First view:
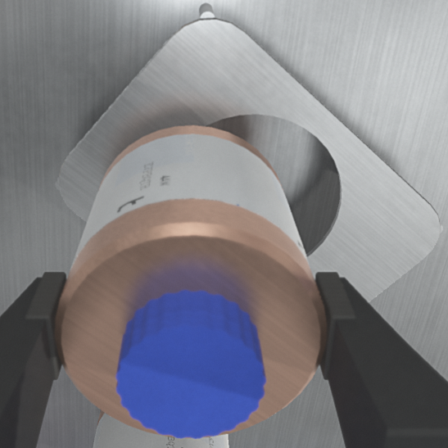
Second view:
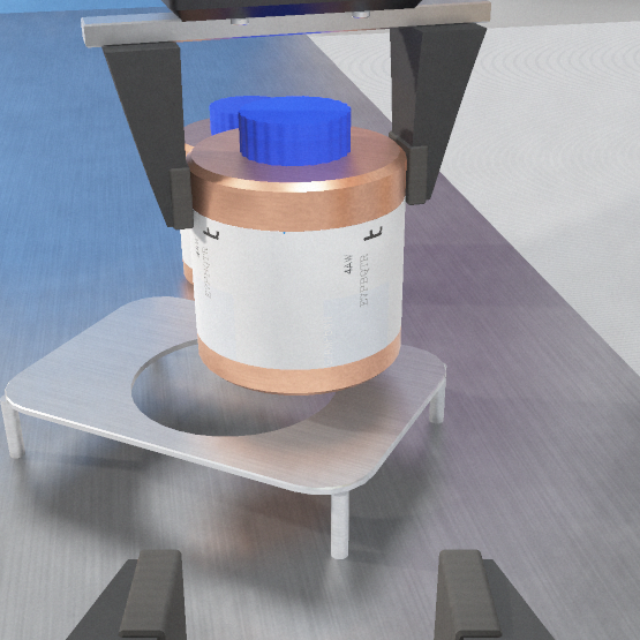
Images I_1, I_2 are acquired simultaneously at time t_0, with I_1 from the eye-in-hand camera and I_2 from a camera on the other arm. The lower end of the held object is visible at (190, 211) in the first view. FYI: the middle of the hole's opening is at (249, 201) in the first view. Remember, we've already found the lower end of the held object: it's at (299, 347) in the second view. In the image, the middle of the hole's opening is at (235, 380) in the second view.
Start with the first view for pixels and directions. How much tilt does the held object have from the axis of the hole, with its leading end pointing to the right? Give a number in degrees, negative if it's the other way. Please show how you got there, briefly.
Leading end at (190, 211)
50 mm back along its center line: (190, 302)
If it were straight, that would be at (190, 302)
The difference has a component of 0.0 px to the left
At about 3.72 px/mm, that's 0.0 / 3.72 = 0.0 mm
Its back end leans asin(0.0 / 50) = 0° that way
Final answer: 0
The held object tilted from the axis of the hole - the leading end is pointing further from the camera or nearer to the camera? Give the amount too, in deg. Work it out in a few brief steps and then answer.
Leading end at (190, 211)
50 mm back along its center line: (190, 302)
If it were straight, that would be at (190, 302)
The difference has a component of 0.0 px nearer to the camera
At about 3.04 px/mm, that's 0.0 / 3.04 = 0.0 mm
Its back end leans asin(0.0 / 50) = 0° that way
Final answer: 0 deg
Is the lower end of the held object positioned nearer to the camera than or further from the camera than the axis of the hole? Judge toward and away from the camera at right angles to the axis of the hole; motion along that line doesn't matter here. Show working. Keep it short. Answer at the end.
The first view: leading end at (190, 211), hole at (249, 201)
The second view: leading end at (299, 347), hole at (235, 380)
Let g be the gap along the axis, d the offset away from the first view's camera, and s the offset to the right in the first view
s ≈ -21.5 mm
In the first view it looks -0.7 mm out along the axis: 0.48 g + 0.87 d + 0.1 s = -0.7
In the second view it looks 9.5 mm out along the axis: 0.87 g + 0.47 d - 0.14 s = 9.5
Solving: g = 9.3 mm, d = -3.5 mm
Final answer: Nearer
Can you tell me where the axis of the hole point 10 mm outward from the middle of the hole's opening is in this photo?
(252, 214)
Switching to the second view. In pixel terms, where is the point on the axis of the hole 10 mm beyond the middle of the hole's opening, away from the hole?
(233, 353)
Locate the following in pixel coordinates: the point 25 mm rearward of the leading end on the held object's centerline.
(298, 277)
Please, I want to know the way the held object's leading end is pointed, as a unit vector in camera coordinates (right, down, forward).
[0.01, 0.89, 0.46]
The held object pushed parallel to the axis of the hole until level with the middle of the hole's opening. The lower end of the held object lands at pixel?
(300, 372)
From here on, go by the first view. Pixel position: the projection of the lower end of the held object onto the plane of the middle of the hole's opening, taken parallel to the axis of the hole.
(190, 199)
